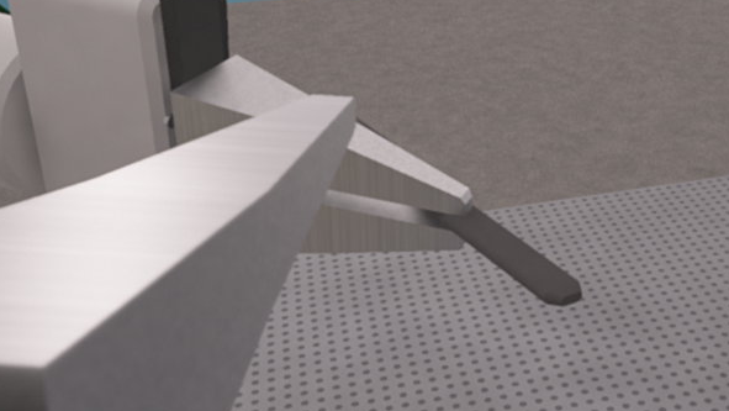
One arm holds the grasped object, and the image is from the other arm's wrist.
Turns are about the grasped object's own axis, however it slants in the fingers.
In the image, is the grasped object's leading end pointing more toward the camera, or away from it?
Toward
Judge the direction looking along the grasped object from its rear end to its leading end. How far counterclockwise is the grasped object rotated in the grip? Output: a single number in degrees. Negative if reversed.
8
